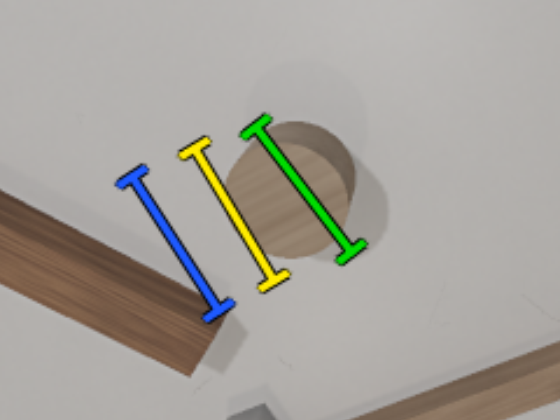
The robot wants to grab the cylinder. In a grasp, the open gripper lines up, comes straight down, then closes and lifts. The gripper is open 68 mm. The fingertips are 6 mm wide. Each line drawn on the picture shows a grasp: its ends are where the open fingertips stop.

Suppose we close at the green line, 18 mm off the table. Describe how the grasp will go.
It's held firmly, and lifts cleanly.
